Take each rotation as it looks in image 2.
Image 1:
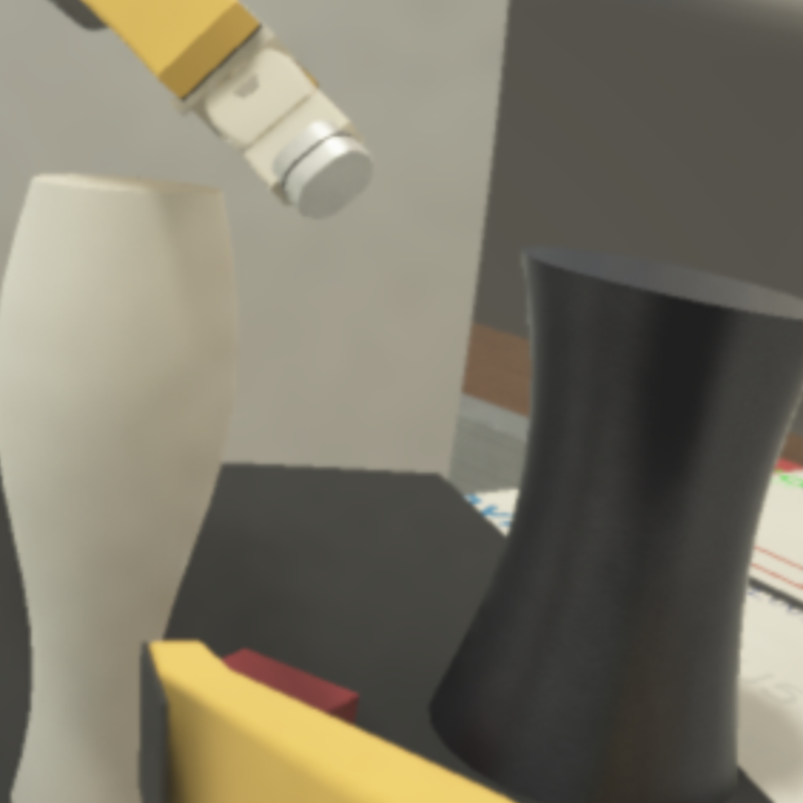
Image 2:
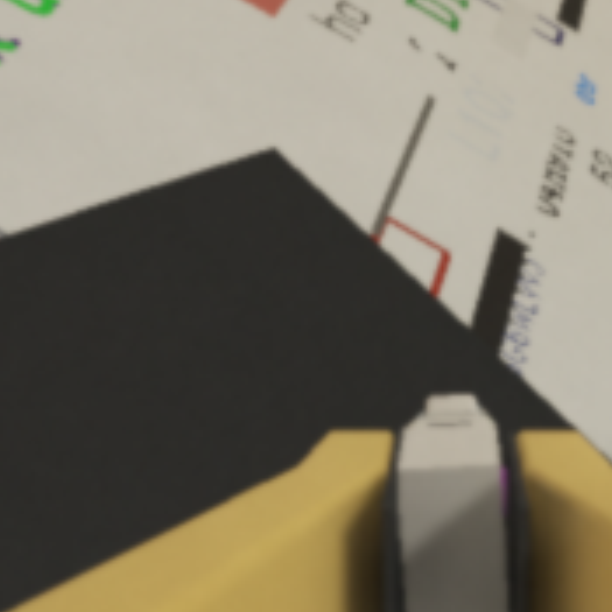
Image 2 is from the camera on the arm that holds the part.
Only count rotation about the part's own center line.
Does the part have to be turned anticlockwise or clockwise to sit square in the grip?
Clockwise

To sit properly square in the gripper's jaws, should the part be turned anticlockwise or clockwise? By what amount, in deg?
3° clockwise
